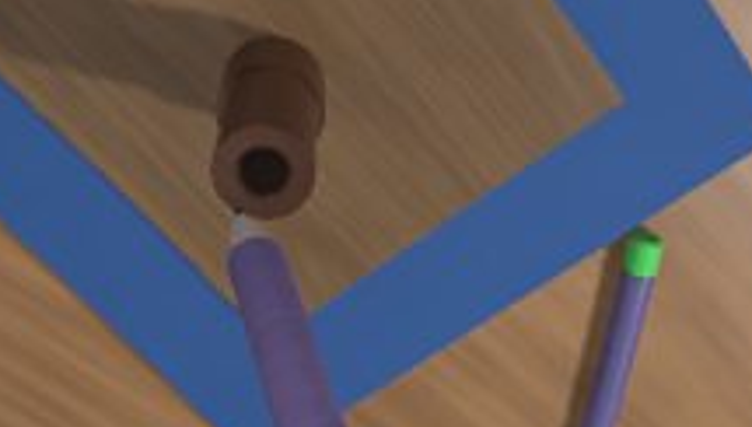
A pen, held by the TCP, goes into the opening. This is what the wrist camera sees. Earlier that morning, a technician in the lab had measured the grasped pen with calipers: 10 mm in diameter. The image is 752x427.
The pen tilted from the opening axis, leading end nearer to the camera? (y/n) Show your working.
Leading end at (237, 208)
50 mm back along its center line: (292, 374)
If it were straight, that would be at (214, 344)
The difference has a component of 22.3 px further from the camera
At about 5.77 px/mm, that's 22.3 / 5.77 = 3.9 mm
Its back end leans asin(3.9 / 50) = 4° that way, so its leading end points nearer to the camera
=> yes
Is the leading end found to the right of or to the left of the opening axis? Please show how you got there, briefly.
Leading end at (237, 208), opening at (262, 173)
Gap along the axis ≈ 27.0 mm
Pushed straight in, it lands at (246, 156)
Its miss has a component of 19.1 px to the left
Scale that way ≈ 4.96 px/mm
Offset = 19.1 / 4.96 = 3.9 mm
=> left
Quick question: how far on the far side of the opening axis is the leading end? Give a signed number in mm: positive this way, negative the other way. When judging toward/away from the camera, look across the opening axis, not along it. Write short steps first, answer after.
Leading end at (237, 208), opening at (262, 173)
Gap along the axis ≈ 27.0 mm
Pushed straight in, it lands at (246, 156)
Its miss has a component of 14.4 px nearer to the camera
Scale that way ≈ 4.5 px/mm
Offset = 14.4 / 4.5 = 3.2 mm
=> -3.2
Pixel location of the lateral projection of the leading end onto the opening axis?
(256, 227)
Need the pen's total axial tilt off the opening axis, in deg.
15
